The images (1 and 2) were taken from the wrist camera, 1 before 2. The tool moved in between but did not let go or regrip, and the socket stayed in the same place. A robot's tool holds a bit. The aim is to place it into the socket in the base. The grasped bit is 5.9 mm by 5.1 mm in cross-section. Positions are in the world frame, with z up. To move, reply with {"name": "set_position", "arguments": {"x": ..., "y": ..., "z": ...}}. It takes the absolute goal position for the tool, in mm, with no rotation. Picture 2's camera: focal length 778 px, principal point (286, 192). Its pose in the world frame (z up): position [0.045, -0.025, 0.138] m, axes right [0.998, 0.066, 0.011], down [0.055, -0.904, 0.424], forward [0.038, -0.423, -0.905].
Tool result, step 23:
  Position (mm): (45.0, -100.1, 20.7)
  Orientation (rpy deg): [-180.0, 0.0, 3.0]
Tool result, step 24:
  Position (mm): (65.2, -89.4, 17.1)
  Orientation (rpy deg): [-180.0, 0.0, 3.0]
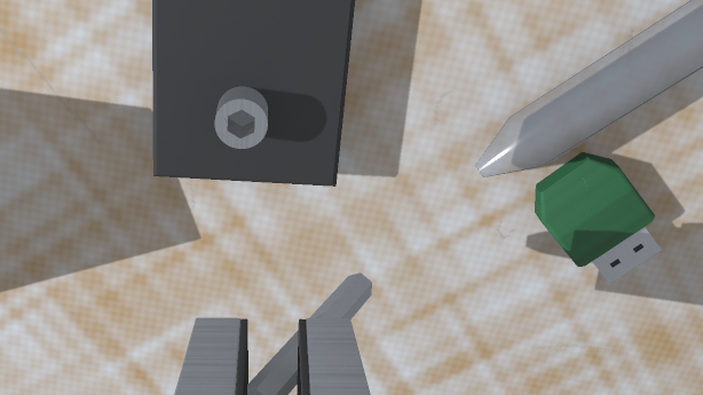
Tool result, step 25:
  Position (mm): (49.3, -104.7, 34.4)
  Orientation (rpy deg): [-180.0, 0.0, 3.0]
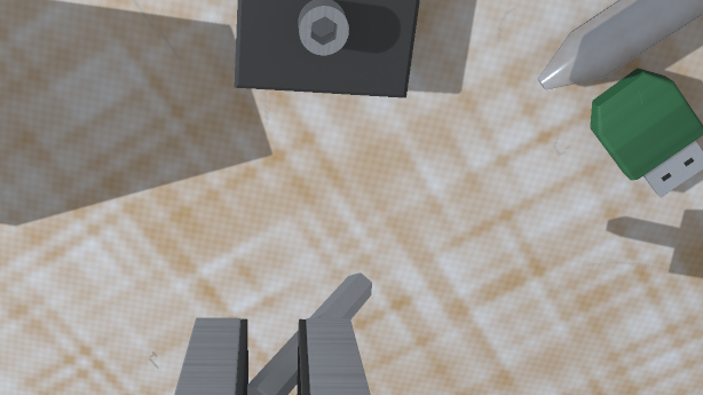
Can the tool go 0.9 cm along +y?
{"name": "set_position", "arguments": {"x": 49.3, "y": -95.7, "z": 34.4}}
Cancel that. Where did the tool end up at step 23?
(45.0, -100.1, 20.7)
